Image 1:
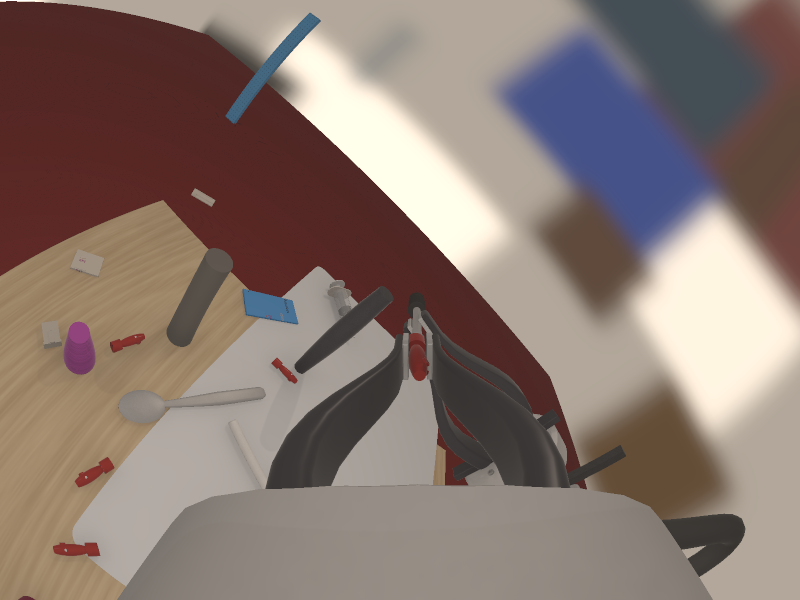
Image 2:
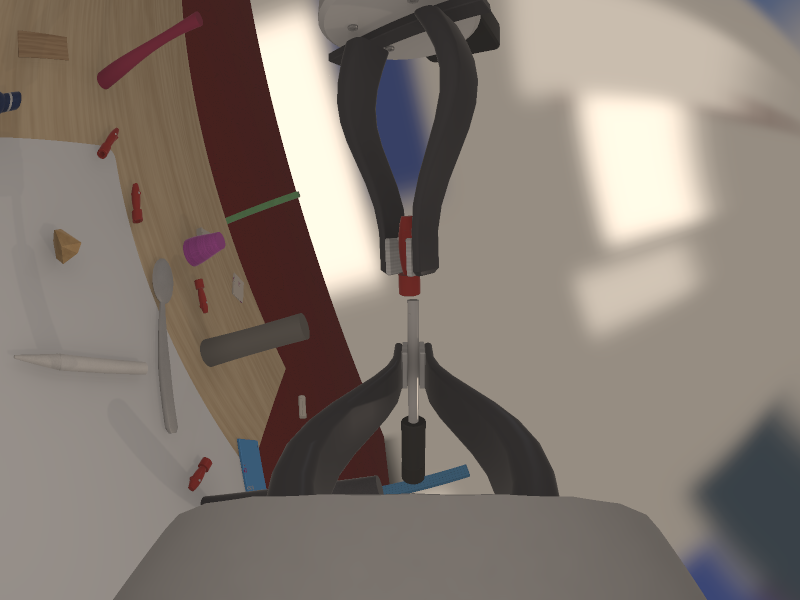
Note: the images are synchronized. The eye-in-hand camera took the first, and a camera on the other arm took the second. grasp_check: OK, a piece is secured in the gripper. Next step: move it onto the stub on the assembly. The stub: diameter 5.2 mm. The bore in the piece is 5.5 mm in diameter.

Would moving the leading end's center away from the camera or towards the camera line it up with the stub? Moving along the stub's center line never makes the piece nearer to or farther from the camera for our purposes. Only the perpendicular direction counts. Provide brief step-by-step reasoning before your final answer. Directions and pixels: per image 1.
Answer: Image 1: leading end at [415, 341], stub at [416, 337]
Image 2: leading end at [409, 293], stub at [413, 300]
Let g be the gap along the axis, d the offset away from image 1's camera, and s the offset to the right in image 1
s ≈ -0.9 mm
In image 1 it looks 2.1 mm out along the axis: 0.3 g + 0.95 d + 0.01 s = 2.1
In image 2 it looks 2.9 mm out along the axis: 0.98 g - 0.16 d - 0.11 s = 2.9
Solving: g = 3.1 mm, d = 1.3 mm
Final answer: towards
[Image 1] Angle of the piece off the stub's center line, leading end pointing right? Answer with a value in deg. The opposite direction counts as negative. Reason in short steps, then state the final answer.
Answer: Leading end at [415, 341]
30 mm back along its center line: [419, 370]
If it were straight, that would be at [414, 363]
The difference has a component of 4.2 px right
At about 2.4 px/mm, that's 4.2 / 2.4 = 1.8 mm
Its tail end leans asin(1.8 / 30) = 3° that way, so its leading end points left
Final answer: -3
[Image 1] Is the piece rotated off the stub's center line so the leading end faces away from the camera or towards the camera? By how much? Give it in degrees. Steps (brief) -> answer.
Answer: If it were straight, the piece would be seen about 18° from end-on
It's seen about 25° from end-on
Its tail end leans 25 - 18 = 7° away from the camera, so its leading end points towards the camera
Final answer: towards, 7 degrees
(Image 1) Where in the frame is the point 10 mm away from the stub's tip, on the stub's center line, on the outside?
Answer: [417, 343]
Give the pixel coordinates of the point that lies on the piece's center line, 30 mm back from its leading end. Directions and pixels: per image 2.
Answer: [407, 225]
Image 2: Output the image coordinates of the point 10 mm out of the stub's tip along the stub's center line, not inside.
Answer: [412, 277]
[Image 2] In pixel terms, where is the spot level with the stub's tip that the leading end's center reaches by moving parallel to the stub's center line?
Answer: [409, 300]
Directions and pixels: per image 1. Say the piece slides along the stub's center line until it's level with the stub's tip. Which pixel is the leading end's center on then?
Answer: [415, 339]
